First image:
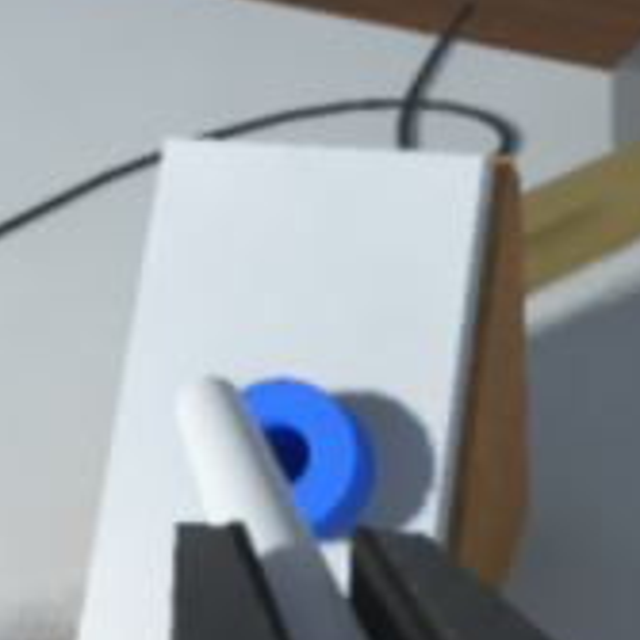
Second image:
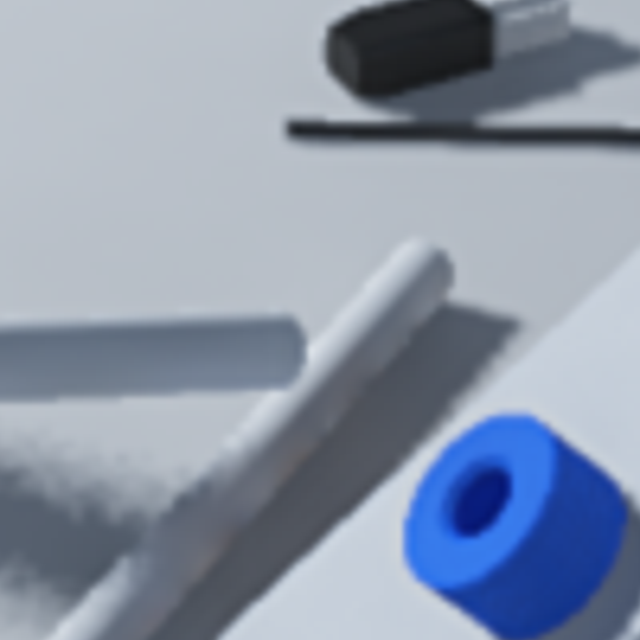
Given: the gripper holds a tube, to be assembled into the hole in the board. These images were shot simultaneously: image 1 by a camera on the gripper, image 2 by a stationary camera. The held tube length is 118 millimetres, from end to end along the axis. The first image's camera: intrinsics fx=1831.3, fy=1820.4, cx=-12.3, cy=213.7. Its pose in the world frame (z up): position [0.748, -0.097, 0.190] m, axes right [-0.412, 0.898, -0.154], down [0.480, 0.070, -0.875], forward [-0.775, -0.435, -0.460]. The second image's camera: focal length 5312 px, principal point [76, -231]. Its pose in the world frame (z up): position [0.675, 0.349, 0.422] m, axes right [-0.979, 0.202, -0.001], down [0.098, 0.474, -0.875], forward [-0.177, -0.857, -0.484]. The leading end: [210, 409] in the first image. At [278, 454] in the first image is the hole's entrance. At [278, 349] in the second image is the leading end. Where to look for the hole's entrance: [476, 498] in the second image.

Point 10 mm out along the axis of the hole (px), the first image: [262, 443]
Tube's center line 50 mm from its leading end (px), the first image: [247, 499]
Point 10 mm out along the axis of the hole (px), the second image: [425, 460]
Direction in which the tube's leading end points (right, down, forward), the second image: [0.74, 0.04, 0.68]
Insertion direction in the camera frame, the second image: [0.69, 0.55, 0.47]
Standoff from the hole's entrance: 38.1 mm
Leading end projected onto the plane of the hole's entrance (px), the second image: [476, 497]
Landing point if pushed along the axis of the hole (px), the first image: [278, 453]

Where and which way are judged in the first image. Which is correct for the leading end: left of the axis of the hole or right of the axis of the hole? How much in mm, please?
0.0 mm

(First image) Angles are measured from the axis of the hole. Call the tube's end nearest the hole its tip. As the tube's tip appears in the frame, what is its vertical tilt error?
Tip tilted up

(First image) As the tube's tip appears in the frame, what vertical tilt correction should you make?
Tip tilted down

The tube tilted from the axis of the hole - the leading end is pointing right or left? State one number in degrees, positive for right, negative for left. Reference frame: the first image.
-19.5

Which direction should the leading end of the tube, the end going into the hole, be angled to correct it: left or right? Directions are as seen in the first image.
right
